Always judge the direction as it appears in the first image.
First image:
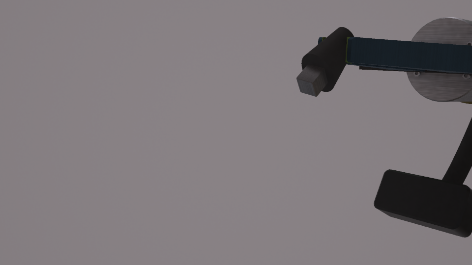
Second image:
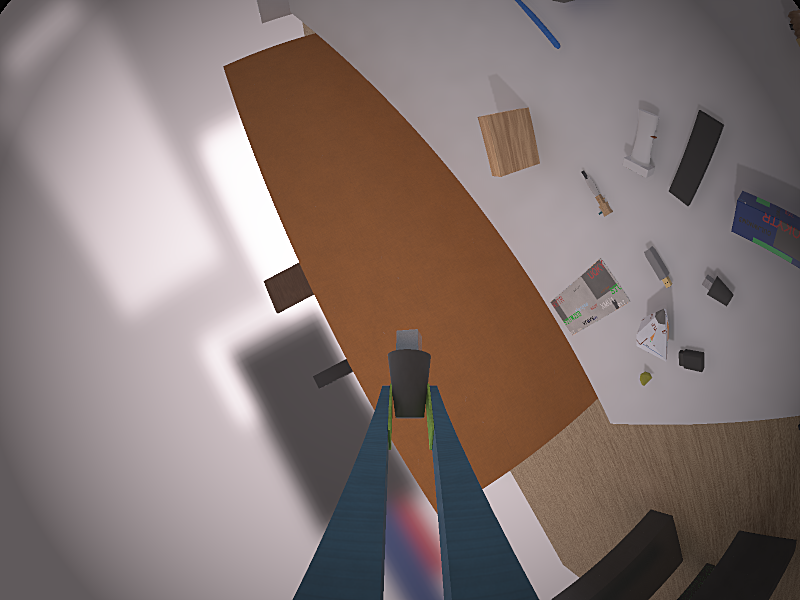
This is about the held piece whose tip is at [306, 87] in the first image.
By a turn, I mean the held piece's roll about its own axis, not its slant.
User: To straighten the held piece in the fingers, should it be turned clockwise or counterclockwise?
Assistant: Counterclockwise

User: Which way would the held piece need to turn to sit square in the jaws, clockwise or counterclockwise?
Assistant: Counterclockwise

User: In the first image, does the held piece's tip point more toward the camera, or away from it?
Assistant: Toward
